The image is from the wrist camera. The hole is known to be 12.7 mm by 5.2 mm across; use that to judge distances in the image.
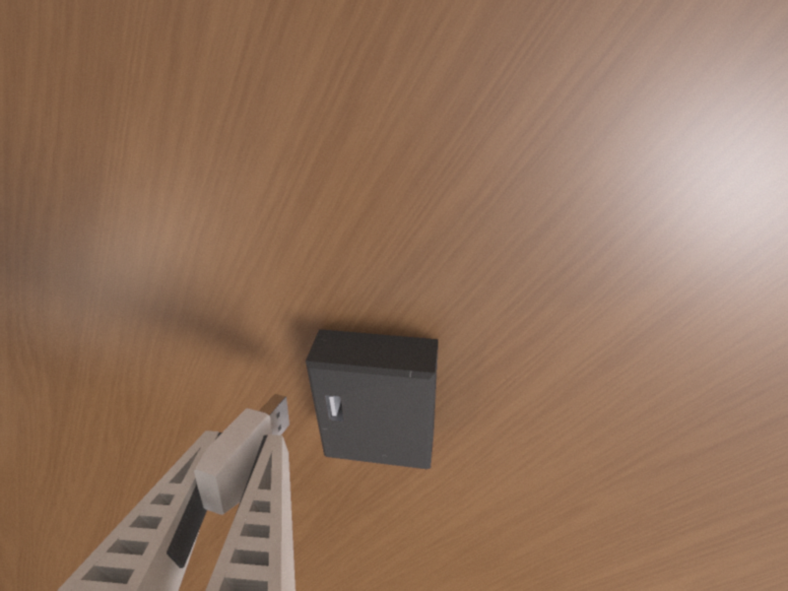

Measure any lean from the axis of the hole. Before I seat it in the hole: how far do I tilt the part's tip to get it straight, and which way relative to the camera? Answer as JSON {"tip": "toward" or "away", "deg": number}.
{"tip": "toward", "deg": 6.8}
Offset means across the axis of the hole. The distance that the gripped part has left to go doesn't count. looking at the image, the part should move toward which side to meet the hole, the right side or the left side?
the right side
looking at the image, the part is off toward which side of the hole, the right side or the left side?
the left side
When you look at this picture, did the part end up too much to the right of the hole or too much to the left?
left
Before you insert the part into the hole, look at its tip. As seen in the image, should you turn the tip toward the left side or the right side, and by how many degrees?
The left side, 14.0 degrees
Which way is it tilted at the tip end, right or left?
right
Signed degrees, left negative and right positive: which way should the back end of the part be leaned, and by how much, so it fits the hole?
+14.0°
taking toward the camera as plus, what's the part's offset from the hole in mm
-6.0 mm
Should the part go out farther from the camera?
No
